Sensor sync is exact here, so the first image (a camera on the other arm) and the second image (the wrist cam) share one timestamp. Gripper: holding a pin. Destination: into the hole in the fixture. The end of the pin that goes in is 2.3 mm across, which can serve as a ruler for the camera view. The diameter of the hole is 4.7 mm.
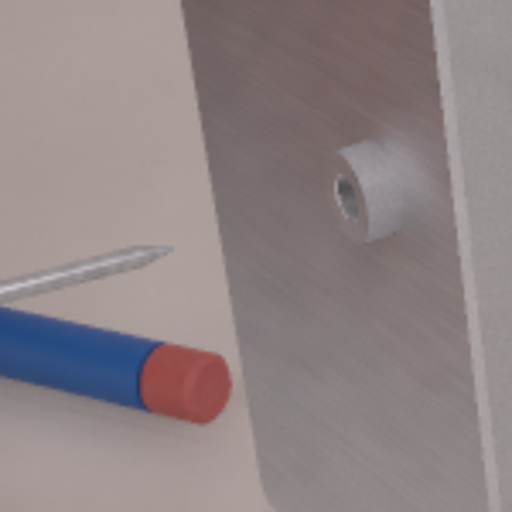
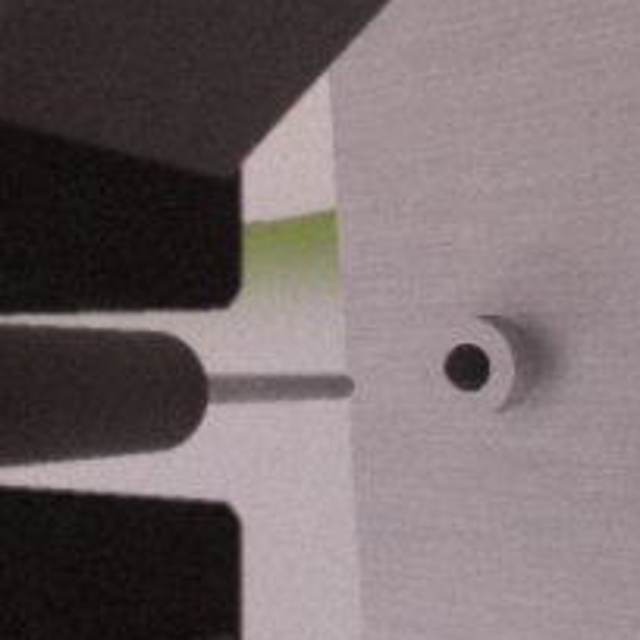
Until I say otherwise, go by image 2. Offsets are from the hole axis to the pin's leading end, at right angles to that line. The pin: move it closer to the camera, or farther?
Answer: Farther
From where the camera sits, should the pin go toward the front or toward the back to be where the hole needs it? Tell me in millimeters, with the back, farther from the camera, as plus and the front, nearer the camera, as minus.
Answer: +1.2 mm
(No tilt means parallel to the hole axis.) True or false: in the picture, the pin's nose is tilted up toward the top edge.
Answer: False
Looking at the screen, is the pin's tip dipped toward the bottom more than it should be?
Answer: Yes
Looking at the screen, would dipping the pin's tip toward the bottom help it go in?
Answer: No
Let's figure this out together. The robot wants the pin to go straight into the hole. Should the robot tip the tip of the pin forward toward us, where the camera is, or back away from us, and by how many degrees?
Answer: Forward toward us, 19 degrees.
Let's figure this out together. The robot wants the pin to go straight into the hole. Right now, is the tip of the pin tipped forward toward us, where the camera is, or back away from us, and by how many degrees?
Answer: Back away from us, 19 degrees.
